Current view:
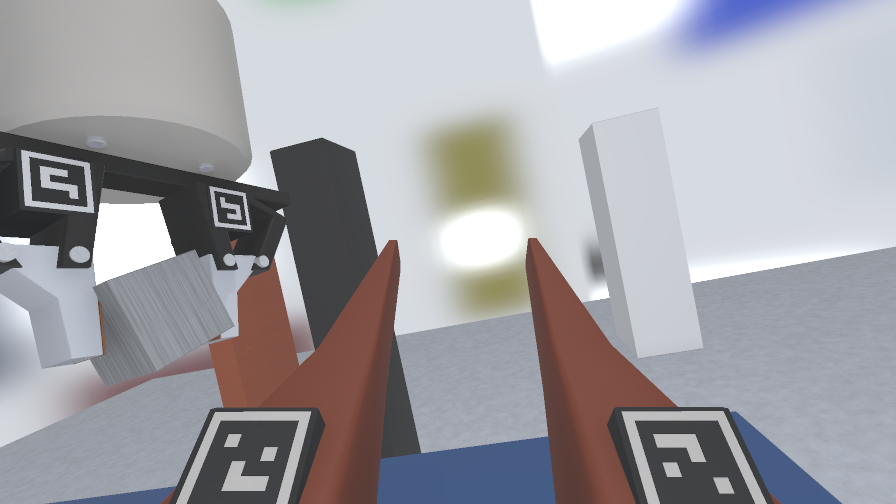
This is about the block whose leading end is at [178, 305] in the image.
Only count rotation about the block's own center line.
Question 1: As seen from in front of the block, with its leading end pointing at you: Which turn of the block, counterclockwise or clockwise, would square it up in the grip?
Clockwise

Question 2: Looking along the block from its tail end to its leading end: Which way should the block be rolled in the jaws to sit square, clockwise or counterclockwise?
Counterclockwise

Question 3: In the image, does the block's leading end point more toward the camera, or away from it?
Toward
